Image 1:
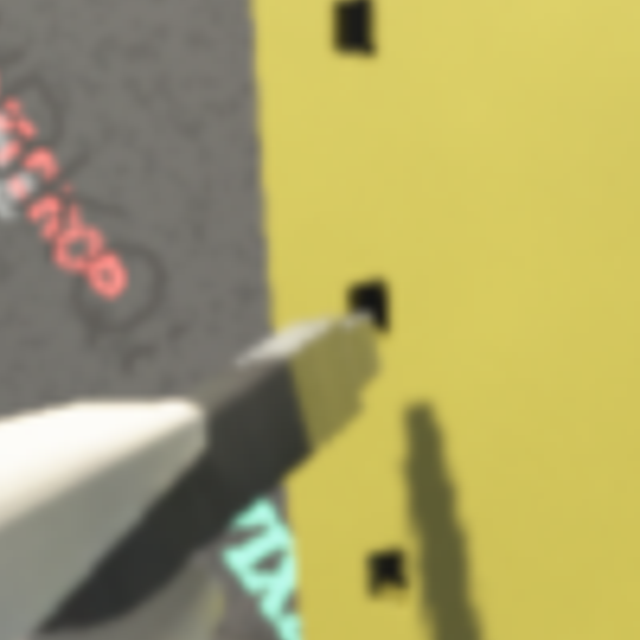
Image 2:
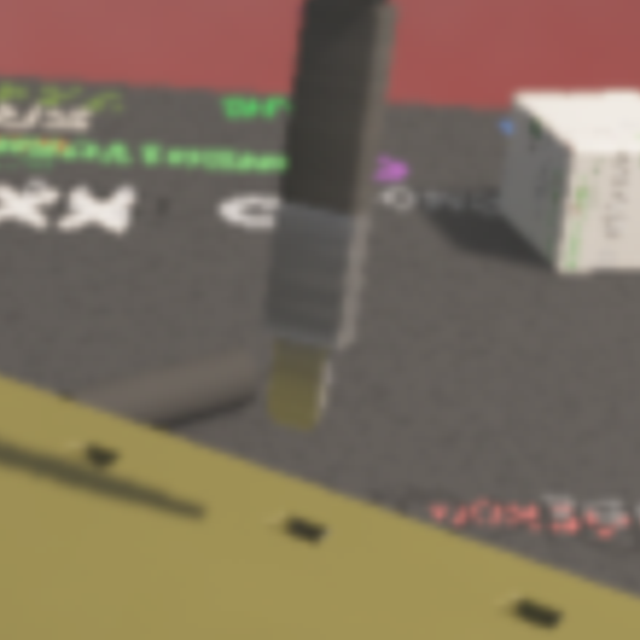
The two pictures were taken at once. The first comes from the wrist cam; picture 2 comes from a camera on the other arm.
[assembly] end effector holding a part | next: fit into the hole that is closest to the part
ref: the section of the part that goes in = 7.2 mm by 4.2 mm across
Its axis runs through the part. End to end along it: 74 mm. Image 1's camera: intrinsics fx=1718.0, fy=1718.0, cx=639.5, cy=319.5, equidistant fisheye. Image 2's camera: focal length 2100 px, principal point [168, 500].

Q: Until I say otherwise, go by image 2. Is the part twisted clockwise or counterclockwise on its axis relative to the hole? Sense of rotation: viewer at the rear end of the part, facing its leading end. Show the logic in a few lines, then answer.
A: Across its leading end, its midline runs from [276, 418] to [315, 428]
Matched to the hole, that would run from [278, 417] to [313, 429]
So it's rolled about 10° counterclockwise
Answer: counterclockwise
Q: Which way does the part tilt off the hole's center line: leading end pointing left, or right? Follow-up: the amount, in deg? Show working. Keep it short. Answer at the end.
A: Leading end at [296, 423]
50 mm back along its center line: [348, 22]
If it were straight, that would be at [326, 29]
The difference has a component of 21.1 px right
At about 8.63 px/mm, that's 21.1 / 8.63 = 2.4 mm
Its rear end leans asin(2.4 / 50) = 3° that way, so its leading end points left
Answer: left, 3°
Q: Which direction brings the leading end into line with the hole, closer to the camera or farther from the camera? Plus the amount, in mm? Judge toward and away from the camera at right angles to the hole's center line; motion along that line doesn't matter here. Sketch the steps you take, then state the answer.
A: Image 2: leading end at [296, 423], hole at [298, 527]
Image 1: leading end at [362, 342], hole at [368, 311]
Let g be the gap along the axis, d the offset away from image 2's camera, and s the offset to the right in image 2
s ≈ -1.4 mm
In image 2 it looks 13.0 mm out along the axis: 0.89 g + 0.46 d = 13.0
In image 1 it looks 2.9 mm out along the axis: 0.29 g + 0.93 d - 0.22 s = 2.9
Solving: g = 15.7 mm, d = -2.1 mm
Answer: farther, 2.1 mm
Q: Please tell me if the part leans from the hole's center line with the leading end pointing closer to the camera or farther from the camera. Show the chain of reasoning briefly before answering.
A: If it were straight, the part would be seen about 65° from end-on
It's seen about 71° from end-on
Its rear end leans 71 - 65 = 6° farther from the camera, so its leading end points closer to the camera
Answer: closer
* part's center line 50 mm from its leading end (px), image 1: [180, 482]
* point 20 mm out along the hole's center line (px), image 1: [332, 350]
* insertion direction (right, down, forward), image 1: [0.04, -0.21, 0.98]
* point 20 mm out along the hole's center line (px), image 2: [310, 387]
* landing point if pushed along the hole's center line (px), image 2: [287, 534]
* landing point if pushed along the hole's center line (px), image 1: [389, 312]
